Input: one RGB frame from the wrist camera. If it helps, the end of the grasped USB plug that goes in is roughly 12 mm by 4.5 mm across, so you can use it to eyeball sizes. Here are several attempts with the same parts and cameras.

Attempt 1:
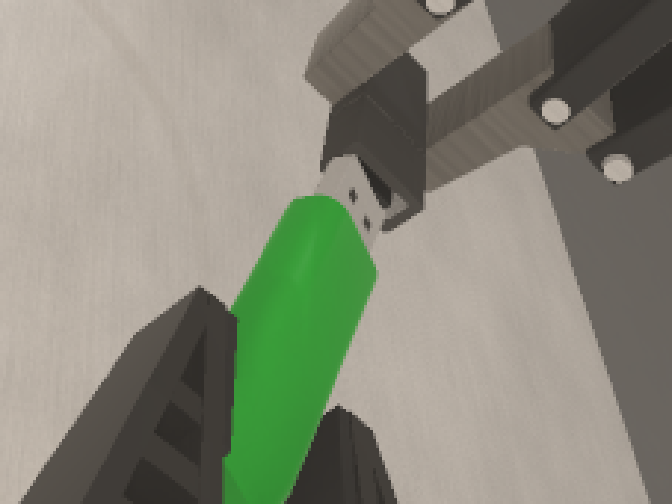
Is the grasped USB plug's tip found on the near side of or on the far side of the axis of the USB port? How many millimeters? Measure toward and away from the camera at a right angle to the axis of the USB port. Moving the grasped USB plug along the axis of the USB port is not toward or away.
near side, 2 mm
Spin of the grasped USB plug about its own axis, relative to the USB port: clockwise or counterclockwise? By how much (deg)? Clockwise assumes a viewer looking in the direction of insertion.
clockwise, 18°
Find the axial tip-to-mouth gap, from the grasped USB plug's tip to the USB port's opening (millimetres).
3 mm

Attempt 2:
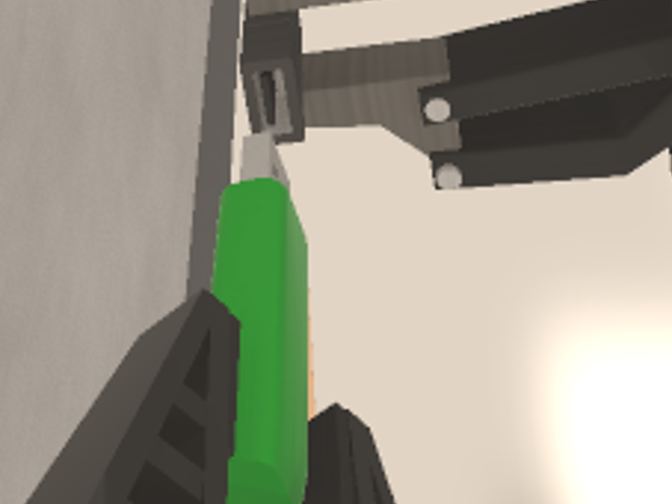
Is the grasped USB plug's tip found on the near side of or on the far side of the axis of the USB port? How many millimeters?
far side, 4 mm
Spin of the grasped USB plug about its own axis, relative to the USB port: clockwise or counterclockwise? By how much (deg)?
counterclockwise, 8°
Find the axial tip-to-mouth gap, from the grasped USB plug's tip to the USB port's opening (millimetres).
10 mm

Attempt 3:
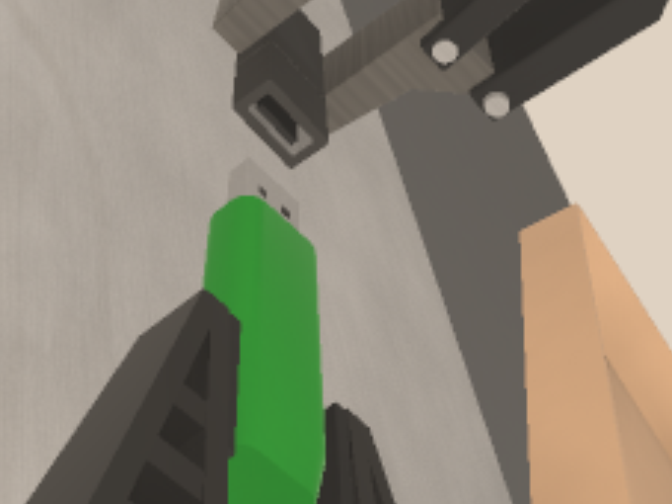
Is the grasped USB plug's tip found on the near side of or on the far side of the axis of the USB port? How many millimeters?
far side, 4 mm
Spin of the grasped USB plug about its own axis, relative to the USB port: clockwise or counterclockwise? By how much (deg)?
counterclockwise, 3°
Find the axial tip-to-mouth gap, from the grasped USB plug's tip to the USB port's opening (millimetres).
12 mm

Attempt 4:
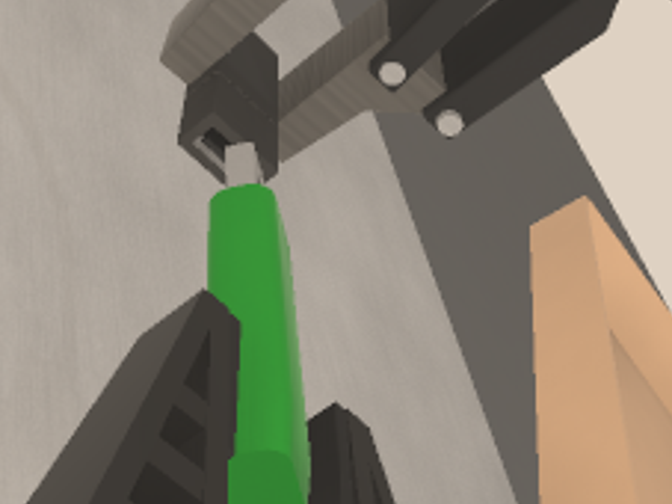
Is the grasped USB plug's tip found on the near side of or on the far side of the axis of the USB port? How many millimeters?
near side, 4 mm
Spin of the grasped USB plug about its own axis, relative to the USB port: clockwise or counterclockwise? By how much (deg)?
clockwise, 31°
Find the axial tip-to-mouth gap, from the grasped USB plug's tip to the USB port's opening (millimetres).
9 mm

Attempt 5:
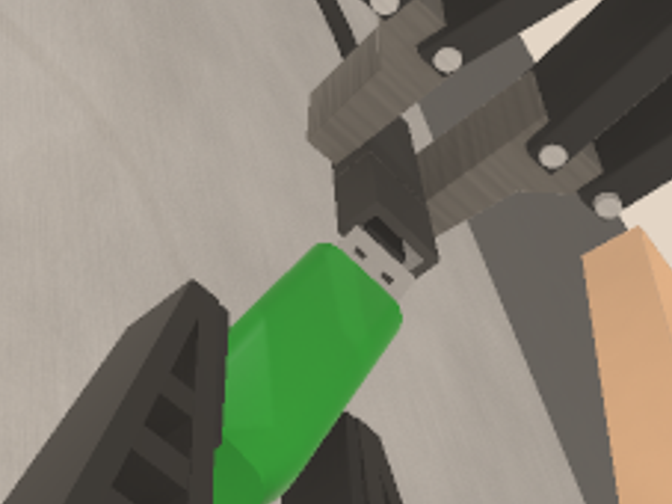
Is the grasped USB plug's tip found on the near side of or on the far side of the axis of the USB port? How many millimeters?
near side, 2 mm
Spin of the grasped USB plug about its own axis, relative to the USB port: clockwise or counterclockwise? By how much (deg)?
counterclockwise, 17°
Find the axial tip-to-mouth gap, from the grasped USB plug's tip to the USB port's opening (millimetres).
5 mm

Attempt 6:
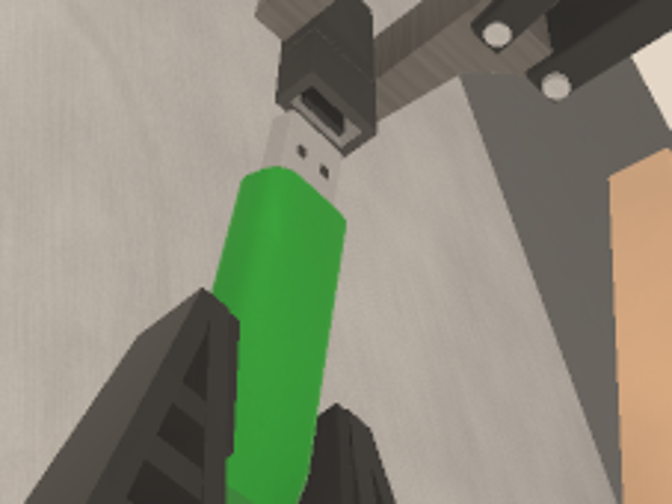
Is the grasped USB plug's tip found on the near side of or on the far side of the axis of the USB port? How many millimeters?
near side, 4 mm
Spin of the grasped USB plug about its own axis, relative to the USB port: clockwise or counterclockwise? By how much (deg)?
clockwise, 4°
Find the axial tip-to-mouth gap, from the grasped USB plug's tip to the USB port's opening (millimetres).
10 mm

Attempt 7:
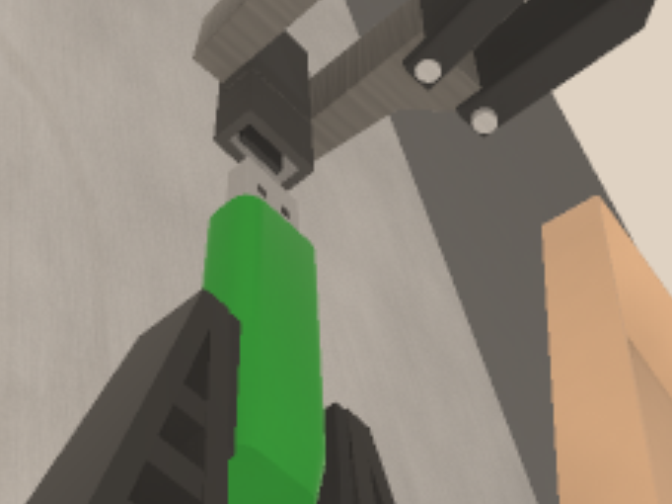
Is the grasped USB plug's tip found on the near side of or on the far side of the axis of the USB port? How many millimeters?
0 mm
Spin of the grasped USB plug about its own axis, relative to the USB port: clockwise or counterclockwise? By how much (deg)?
0°
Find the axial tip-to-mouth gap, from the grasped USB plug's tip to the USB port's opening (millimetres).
8 mm

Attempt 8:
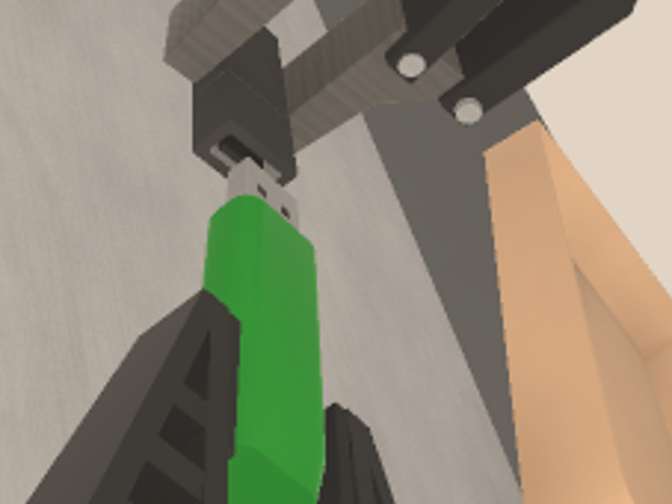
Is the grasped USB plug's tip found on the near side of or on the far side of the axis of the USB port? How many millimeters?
far side, 3 mm
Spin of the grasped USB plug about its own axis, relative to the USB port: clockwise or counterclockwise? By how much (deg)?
0°
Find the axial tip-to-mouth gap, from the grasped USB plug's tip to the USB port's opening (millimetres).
2 mm
